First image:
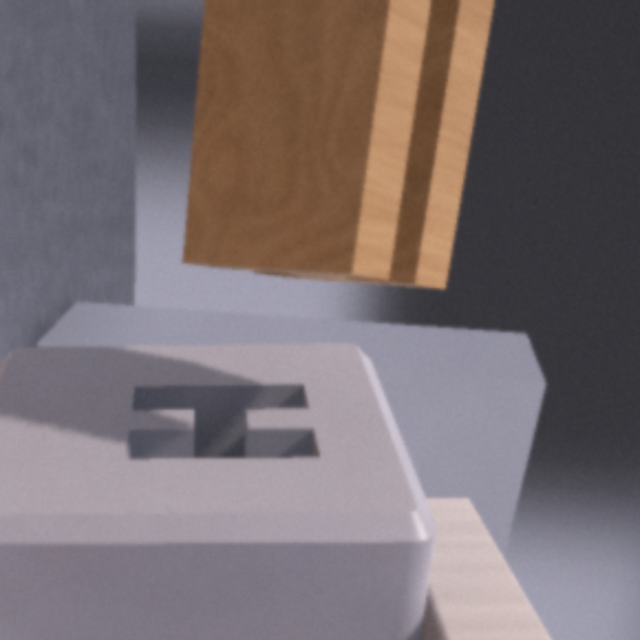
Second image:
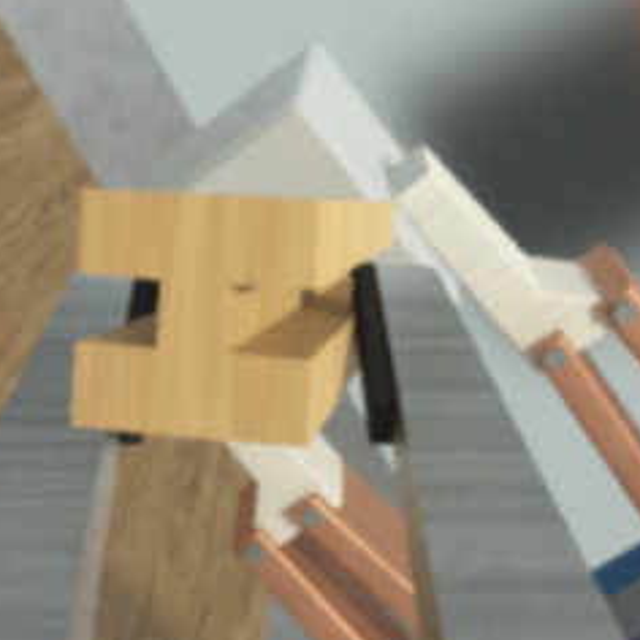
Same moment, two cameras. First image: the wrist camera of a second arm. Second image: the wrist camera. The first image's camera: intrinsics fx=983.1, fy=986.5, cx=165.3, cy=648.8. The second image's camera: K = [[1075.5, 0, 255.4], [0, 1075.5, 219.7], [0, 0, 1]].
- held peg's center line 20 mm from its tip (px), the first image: [345, 46]
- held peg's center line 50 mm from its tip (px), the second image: [280, 279]
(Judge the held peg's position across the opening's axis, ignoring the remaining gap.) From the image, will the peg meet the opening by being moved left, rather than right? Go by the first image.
Yes
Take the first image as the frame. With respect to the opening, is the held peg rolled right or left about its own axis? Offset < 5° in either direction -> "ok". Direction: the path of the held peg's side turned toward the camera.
left
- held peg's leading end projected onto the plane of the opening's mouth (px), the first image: [306, 409]
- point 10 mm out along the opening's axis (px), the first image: [221, 325]
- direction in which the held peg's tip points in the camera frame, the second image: [0.19, -0.02, 0.98]
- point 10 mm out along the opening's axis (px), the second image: [296, 291]
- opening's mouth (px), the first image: [220, 419]
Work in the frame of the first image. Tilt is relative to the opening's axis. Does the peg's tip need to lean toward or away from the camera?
It needs to lean away from the camera.
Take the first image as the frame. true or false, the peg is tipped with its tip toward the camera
true
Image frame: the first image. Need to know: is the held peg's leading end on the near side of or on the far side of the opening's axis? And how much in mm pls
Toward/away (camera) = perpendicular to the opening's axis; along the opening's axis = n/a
far side, 2.9 mm
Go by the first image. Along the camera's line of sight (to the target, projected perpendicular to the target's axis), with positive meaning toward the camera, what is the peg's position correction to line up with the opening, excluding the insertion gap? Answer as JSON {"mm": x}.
{"mm": 2.9}
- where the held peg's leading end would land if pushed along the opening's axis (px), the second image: [335, 230]
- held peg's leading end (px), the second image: [332, 258]
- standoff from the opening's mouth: 14.0 mm
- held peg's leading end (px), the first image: [315, 276]
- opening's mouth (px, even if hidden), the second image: [300, 270]
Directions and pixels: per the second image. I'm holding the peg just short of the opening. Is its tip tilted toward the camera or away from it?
Away from the camera.
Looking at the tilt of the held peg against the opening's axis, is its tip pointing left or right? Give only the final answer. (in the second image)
right
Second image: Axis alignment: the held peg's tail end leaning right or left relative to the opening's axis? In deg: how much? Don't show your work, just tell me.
left, 7°
